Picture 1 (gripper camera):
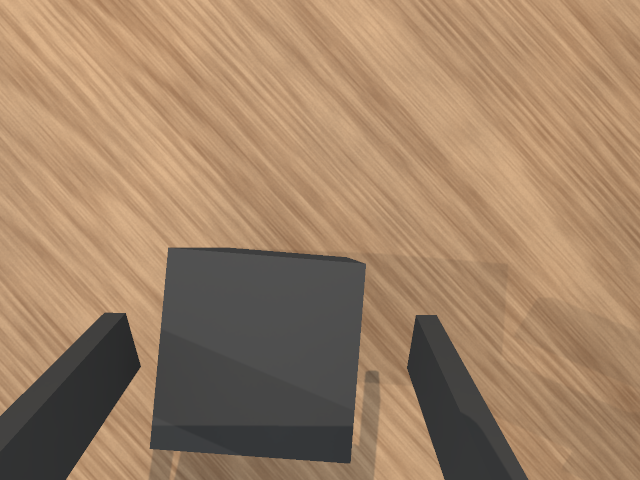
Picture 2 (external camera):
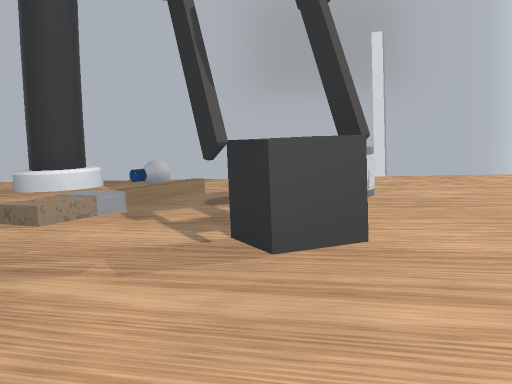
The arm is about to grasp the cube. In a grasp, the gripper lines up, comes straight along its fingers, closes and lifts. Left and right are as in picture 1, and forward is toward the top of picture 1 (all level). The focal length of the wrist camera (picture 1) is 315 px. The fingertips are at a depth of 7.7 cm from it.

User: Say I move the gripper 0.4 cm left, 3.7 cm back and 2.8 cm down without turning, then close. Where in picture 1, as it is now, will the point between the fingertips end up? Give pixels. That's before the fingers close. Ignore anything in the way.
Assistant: [272, 426]

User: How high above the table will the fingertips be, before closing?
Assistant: 1.3 cm

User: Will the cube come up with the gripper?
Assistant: No.

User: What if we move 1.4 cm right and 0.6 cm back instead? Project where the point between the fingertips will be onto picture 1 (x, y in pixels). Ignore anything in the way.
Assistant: [332, 363]

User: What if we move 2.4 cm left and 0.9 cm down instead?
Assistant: [192, 328]

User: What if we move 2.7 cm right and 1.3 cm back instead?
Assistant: [384, 389]

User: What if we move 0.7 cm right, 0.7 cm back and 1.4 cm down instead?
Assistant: [305, 348]

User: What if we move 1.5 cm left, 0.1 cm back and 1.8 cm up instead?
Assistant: [179, 372]
